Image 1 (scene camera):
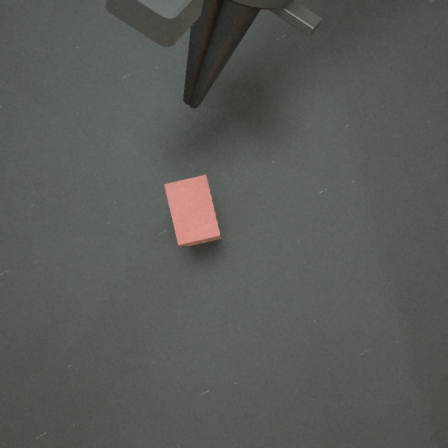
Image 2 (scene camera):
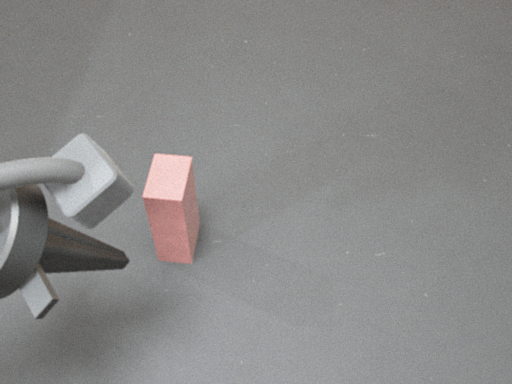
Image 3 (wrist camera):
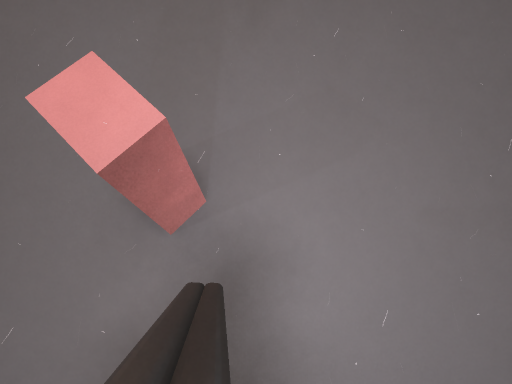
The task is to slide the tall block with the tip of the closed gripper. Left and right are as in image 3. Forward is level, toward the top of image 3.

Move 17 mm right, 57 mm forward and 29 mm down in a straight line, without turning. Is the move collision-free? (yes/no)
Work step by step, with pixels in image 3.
Path of the gripper's tip: (204, 293) to (254, 173)
Height above the table: 104 mm to 75 mm
Nothing is in the way.
Answer: yes
